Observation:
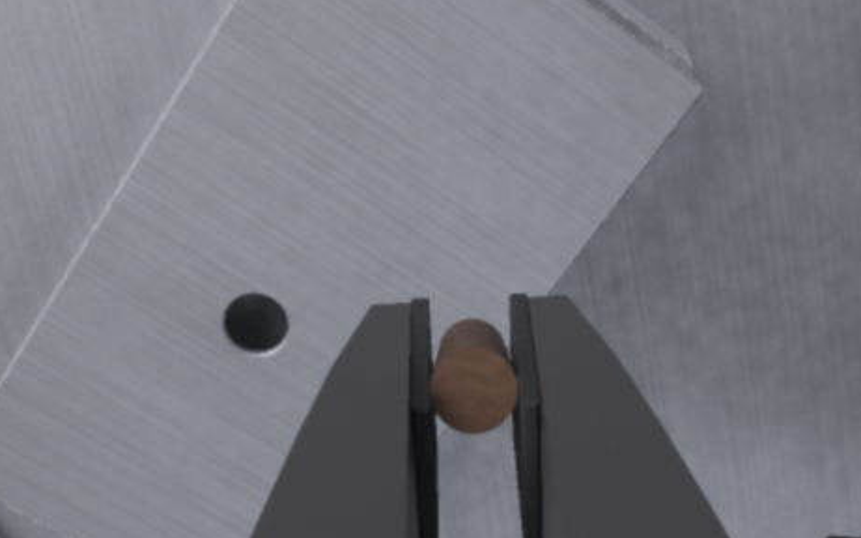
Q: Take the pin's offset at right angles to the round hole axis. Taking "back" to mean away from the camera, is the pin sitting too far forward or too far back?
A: too far forward

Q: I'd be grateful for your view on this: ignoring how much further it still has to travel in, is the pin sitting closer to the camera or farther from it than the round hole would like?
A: closer

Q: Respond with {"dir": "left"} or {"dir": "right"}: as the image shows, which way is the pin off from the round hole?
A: {"dir": "right"}

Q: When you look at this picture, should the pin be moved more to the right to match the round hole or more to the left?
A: left

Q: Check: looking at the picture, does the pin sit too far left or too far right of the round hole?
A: Too far right

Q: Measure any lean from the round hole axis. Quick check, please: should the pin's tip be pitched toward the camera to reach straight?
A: Yes

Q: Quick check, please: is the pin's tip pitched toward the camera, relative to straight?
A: No

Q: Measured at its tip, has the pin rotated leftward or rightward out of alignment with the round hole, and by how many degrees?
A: Rightward, 3.7°

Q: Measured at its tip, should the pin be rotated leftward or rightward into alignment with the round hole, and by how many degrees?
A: Leftward, 3.7°
